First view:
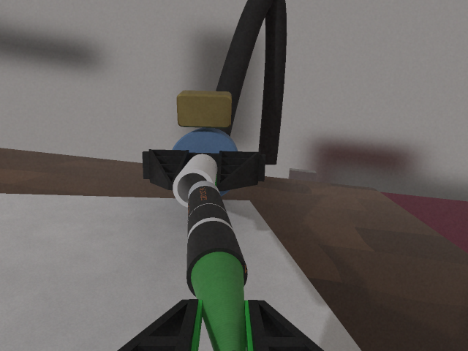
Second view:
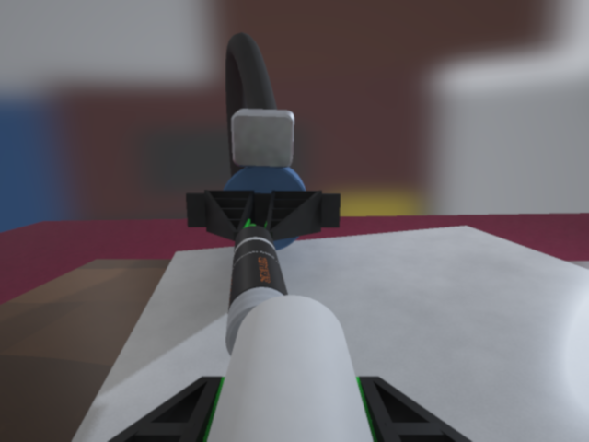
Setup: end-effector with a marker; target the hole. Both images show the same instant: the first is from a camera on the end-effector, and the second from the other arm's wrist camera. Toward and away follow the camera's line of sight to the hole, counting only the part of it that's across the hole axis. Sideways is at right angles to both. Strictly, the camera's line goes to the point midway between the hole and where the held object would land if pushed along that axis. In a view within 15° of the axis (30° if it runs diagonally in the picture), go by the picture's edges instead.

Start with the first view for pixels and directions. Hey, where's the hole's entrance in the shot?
(193, 188)

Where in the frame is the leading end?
(203, 195)

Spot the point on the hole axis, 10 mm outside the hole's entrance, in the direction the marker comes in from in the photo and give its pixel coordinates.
(191, 193)

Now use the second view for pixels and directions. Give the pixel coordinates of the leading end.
(262, 340)

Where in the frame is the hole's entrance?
(290, 345)

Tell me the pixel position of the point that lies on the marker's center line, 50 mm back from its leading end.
(256, 270)

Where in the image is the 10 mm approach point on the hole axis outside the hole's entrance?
(290, 324)

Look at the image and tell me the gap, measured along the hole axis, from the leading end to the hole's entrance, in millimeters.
6 mm

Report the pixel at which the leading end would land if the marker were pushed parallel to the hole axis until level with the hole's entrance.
(260, 354)

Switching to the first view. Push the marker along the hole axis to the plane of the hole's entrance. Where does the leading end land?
(204, 192)

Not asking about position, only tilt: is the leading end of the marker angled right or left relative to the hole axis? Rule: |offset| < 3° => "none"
Left

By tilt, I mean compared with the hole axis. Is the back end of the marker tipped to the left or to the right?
right
